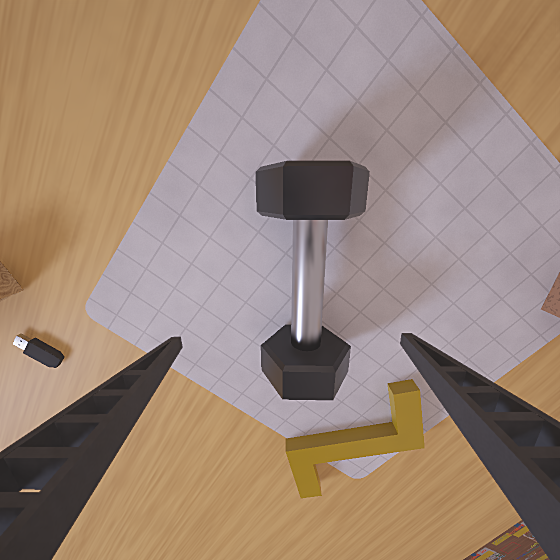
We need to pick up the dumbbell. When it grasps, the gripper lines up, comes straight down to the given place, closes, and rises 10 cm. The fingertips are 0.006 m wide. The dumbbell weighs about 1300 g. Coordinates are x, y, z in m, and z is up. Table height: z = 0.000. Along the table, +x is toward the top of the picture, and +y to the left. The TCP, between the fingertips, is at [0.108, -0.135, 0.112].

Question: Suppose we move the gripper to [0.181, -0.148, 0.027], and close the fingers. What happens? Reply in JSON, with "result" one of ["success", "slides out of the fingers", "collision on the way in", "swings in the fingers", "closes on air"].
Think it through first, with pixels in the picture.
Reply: Open fingertips: [238, 177] and [382, 172]
Their height above the table: 0.027 m
Way in: clear.
The fingers overlap it by 0.037 m from their tips.
Width at the pads: 0.073 m
Once gripped, the pads press on it head-on.
Weight: about 1300 g
Center of mass: [307, 284], 0.076 m horizontally from the middle of where it's gripped
That's more twist than the pads can resist.
Answer: {"result": "swings in the fingers"}
